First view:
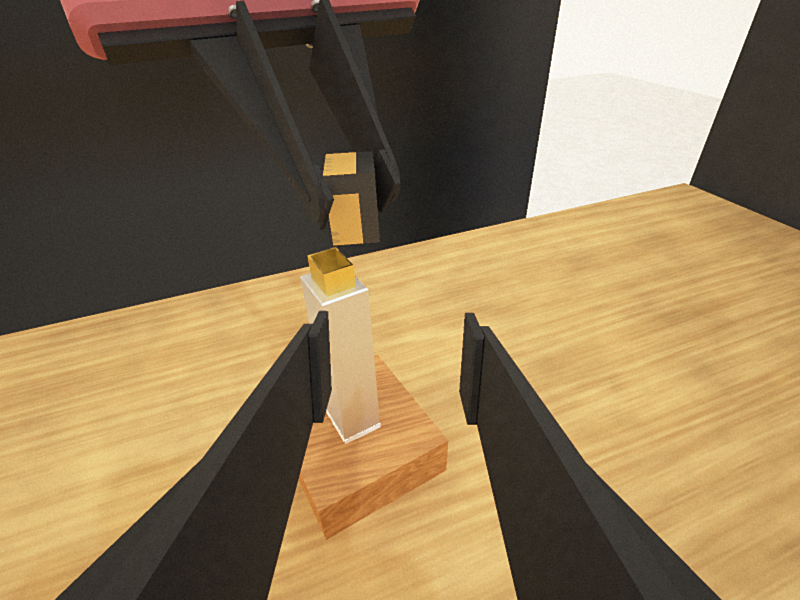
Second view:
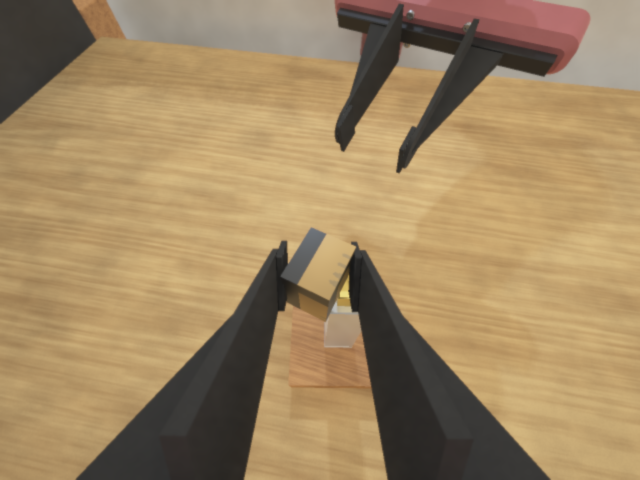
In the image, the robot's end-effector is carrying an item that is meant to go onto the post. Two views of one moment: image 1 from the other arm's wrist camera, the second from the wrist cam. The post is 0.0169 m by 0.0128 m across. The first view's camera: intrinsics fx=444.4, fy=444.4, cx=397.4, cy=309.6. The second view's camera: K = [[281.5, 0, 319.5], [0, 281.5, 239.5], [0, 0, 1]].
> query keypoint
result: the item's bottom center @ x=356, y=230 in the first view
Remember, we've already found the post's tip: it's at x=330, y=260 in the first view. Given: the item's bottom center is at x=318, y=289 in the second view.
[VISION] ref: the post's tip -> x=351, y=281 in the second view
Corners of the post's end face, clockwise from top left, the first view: x=307, y=255, x=335, y=246, x=353, y=264, x=323, y=274
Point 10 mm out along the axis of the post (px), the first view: x=326, y=238
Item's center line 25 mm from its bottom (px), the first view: x=350, y=172
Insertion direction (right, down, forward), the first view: [0.03, 0.79, 0.61]
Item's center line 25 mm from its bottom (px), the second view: x=319, y=265
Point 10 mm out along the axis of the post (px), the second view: x=353, y=273
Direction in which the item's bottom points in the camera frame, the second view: [-0.02, 0.51, 0.86]
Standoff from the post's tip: 6 mm
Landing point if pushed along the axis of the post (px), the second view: x=318, y=294
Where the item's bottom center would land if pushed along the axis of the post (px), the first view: x=357, y=243

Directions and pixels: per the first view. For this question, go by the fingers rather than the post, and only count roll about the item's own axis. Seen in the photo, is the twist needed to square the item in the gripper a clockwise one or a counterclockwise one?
It's a counterclockwise twist.

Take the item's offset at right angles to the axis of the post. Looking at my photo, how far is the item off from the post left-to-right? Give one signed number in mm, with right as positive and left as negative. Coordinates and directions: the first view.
+12 mm

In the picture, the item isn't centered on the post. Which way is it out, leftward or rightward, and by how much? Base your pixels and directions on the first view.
Rightward, 12 mm

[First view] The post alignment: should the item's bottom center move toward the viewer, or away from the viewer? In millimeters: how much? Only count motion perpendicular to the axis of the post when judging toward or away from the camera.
Toward, 12 mm

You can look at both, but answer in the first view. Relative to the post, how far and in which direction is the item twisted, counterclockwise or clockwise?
It's twisted 26° clockwise.

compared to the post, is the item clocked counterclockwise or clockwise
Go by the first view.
clockwise

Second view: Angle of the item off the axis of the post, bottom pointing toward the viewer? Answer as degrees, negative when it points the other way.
0
